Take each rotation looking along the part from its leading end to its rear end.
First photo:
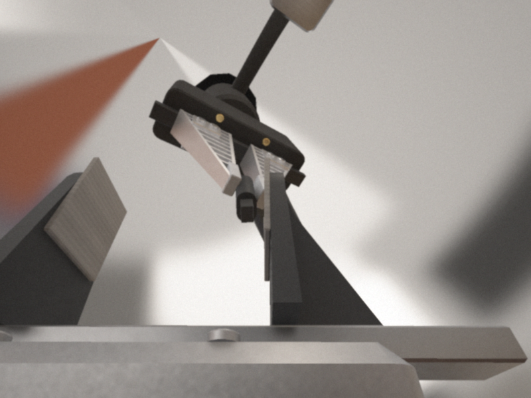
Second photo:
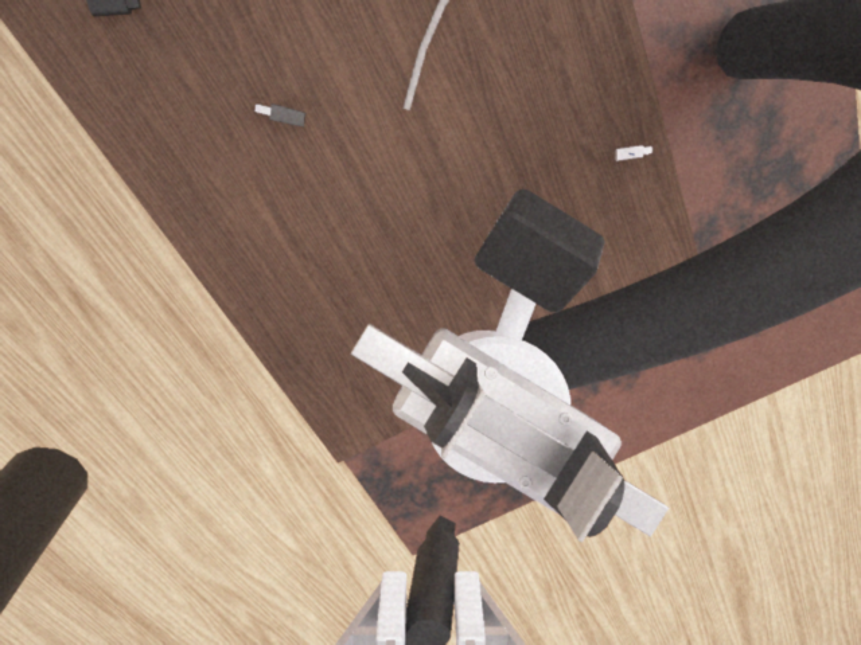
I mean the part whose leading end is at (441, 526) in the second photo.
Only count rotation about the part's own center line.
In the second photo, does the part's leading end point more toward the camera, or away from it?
away
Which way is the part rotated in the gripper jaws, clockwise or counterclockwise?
counterclockwise
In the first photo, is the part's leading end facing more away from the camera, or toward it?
toward
